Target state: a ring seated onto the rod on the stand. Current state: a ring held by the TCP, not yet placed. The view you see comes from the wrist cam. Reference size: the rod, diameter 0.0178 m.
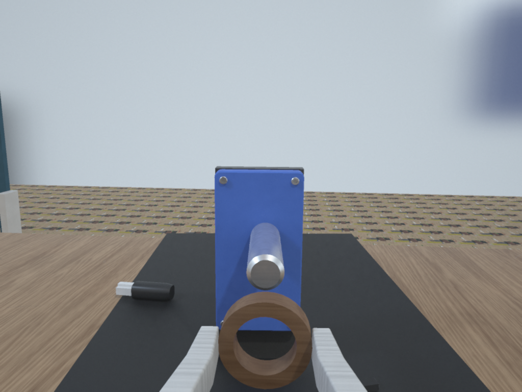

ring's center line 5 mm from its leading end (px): [265, 340]
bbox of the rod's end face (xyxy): [250, 260, 280, 288]
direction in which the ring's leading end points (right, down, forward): [0.05, -0.18, 0.98]
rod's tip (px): [265, 274]
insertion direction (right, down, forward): [0.00, -0.18, 0.98]
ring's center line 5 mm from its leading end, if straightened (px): [266, 340]
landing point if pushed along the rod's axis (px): [265, 283]
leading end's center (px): [266, 333]

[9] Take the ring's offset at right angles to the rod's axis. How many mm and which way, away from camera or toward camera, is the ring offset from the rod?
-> 5 mm away from the camera.
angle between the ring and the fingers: 4°
